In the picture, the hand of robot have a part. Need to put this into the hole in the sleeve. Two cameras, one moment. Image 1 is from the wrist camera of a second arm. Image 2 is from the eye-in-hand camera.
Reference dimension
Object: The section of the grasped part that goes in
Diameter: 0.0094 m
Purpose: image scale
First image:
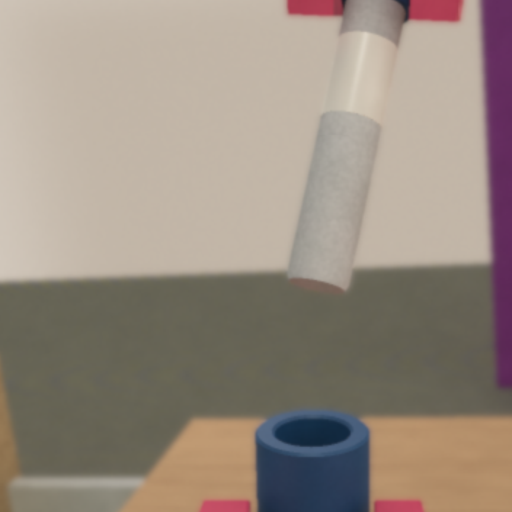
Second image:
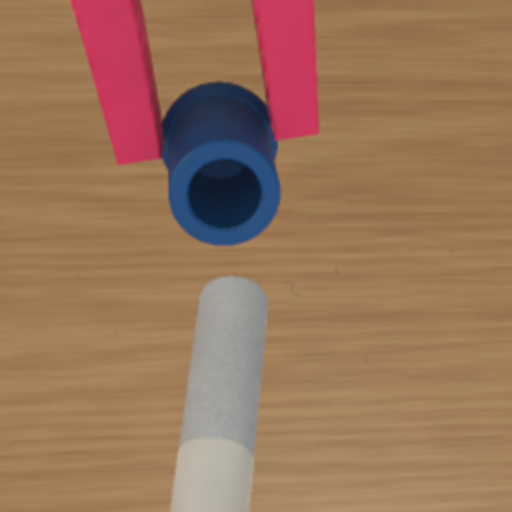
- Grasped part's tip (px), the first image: [316, 286]
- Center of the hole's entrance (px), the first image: [312, 430]
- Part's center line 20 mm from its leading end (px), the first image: [343, 158]
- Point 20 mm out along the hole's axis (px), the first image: [311, 297]
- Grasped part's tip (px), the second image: [234, 295]
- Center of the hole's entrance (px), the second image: [224, 195]
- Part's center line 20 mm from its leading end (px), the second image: [220, 420]
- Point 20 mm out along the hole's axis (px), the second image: [230, 246]
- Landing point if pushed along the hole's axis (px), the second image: [228, 241]
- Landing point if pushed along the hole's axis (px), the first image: [317, 410]
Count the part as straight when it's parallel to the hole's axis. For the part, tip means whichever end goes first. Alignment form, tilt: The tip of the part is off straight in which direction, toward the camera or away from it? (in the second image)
The tip is off straight by 27° toward the camera.
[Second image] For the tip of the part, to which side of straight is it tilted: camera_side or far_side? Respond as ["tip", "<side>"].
["tip", "camera_side"]
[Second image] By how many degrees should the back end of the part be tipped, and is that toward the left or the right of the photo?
10°, toward the right.
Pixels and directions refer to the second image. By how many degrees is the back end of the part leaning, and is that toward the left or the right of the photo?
10°, toward the left.
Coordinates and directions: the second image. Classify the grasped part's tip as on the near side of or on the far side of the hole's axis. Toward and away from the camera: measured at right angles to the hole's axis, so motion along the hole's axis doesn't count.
Far side
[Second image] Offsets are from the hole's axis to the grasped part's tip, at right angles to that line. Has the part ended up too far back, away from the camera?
Yes
